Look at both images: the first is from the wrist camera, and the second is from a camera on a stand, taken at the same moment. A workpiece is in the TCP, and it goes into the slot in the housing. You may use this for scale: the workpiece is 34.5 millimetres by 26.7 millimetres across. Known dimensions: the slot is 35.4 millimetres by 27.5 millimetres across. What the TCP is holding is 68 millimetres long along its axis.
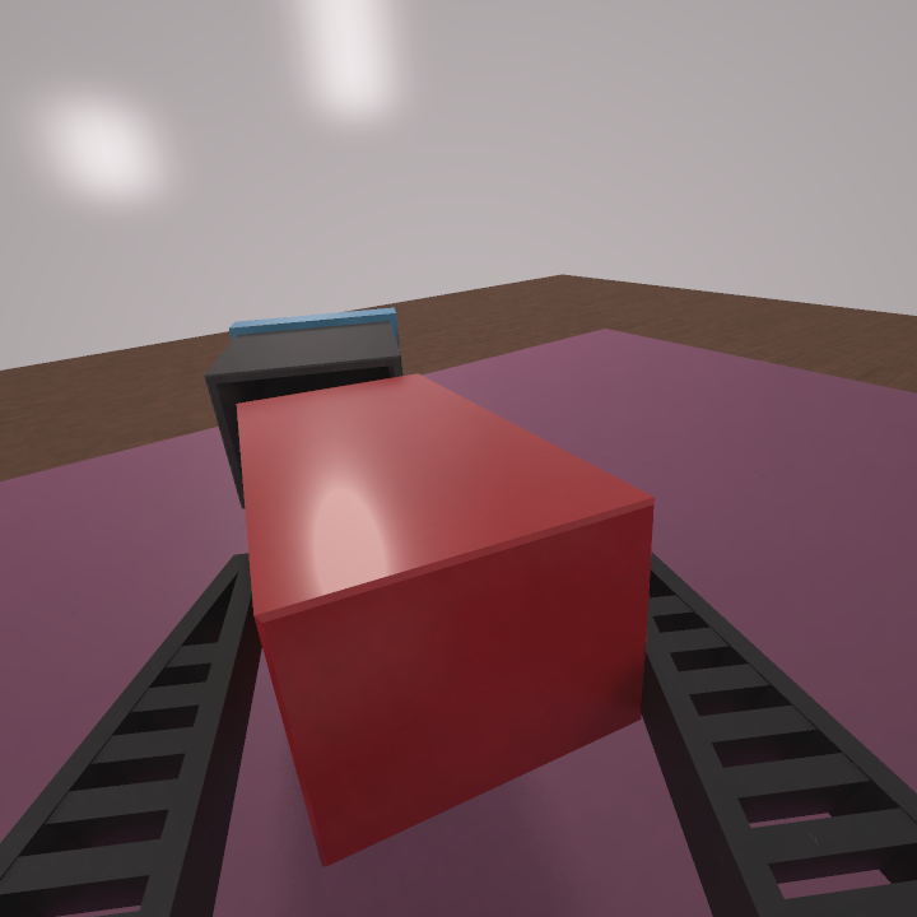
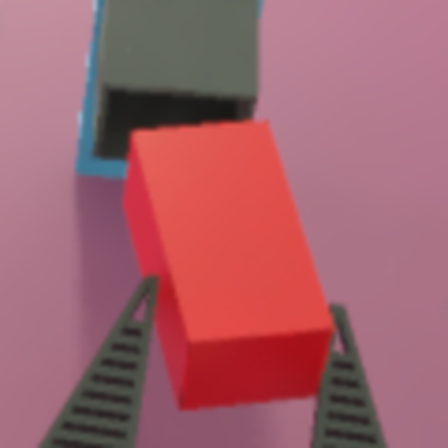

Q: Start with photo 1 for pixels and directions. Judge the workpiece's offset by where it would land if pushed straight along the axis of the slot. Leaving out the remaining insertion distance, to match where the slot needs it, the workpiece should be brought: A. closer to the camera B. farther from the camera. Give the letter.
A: B

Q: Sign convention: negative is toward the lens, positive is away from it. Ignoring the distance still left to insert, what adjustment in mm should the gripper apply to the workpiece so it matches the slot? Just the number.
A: 1.3

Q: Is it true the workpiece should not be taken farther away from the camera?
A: No

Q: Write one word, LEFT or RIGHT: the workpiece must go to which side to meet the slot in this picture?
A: LEFT

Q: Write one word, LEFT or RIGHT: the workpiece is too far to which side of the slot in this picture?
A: RIGHT

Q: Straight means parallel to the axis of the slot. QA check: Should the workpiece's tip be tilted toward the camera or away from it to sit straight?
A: The tip should be tilted 9° toward the camera.

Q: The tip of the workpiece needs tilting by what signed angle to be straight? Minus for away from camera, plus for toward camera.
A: +9°

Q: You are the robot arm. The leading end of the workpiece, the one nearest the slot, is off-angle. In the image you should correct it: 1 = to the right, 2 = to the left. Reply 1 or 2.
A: 1

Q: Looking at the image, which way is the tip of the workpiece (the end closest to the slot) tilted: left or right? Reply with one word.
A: left

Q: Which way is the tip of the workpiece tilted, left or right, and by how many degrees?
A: Left, 11 degrees
